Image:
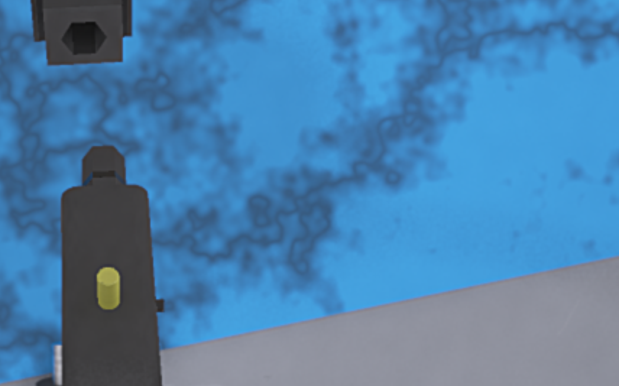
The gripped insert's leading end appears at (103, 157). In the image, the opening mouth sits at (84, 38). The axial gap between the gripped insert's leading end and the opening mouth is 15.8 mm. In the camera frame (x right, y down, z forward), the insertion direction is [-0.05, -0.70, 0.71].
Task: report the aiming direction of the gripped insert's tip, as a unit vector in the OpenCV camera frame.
[-0.02, -0.75, 0.66]

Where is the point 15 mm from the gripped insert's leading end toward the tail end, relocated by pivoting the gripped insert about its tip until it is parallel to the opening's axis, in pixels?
(112, 275)

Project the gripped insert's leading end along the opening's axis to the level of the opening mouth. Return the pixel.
(95, 57)

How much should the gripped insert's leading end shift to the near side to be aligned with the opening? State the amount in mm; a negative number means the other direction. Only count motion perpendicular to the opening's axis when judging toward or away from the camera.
2.7

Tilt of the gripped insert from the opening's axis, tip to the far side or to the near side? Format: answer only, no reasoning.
Near side

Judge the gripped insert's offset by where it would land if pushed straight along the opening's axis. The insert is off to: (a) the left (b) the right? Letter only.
b
